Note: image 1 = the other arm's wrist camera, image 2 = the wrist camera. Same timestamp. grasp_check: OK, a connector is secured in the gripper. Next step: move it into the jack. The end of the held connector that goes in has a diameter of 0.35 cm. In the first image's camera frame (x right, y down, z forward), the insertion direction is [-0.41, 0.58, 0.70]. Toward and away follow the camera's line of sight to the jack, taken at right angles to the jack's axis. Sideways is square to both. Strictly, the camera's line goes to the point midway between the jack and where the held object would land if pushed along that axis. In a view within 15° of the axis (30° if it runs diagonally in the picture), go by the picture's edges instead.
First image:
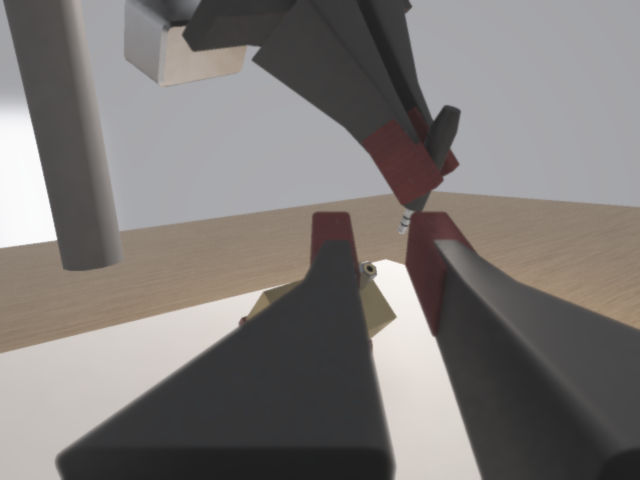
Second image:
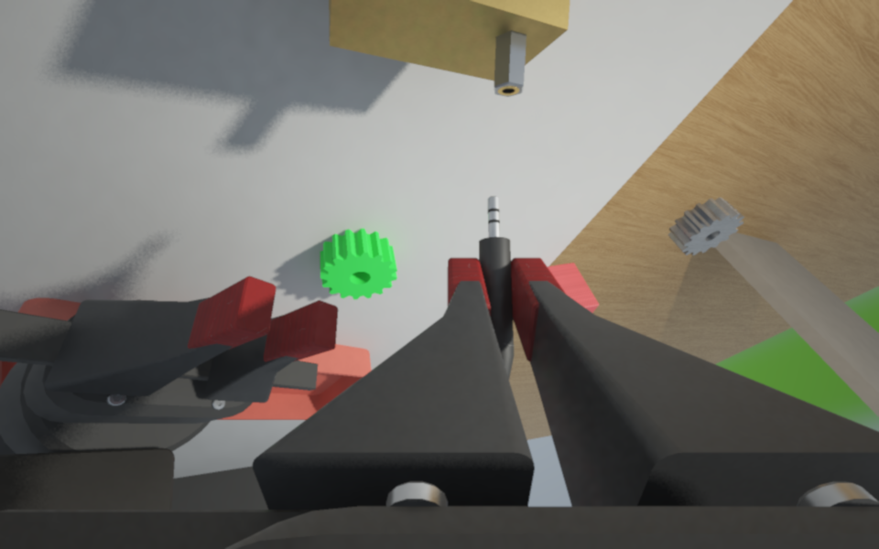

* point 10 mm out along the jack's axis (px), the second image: (506,126)
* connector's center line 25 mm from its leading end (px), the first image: (422,181)

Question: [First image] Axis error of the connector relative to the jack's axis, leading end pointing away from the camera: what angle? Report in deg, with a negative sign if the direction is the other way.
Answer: -2

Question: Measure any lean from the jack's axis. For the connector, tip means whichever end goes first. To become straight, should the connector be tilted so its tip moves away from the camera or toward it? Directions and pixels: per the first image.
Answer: It should be tilted so its tip moves away from the camera.

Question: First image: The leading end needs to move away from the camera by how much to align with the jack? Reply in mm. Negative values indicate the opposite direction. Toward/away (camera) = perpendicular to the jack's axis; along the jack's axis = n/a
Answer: 3.3

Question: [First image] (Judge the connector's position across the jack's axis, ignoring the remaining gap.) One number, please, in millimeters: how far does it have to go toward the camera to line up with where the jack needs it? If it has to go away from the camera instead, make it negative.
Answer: -3.3 mm

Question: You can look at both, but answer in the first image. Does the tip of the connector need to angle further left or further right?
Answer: Further left

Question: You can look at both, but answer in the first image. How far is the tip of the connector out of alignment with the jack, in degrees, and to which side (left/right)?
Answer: 17 degrees, right
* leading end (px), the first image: (401,232)
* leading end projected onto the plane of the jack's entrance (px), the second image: (498,88)
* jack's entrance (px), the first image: (369,268)
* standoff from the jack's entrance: 31.2 mm
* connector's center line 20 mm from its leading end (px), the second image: (494,260)
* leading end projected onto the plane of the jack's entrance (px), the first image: (364,270)
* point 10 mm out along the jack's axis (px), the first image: (380,257)
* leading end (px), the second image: (493,197)
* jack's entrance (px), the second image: (508,90)

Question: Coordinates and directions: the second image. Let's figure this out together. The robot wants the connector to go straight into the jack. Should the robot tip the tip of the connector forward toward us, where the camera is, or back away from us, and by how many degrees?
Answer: Forward toward us, 17 degrees.

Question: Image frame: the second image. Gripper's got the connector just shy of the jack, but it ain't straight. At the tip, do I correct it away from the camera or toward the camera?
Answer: Toward

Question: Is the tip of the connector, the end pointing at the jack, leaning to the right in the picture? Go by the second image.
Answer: No

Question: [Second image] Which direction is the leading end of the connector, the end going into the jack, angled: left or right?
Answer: left
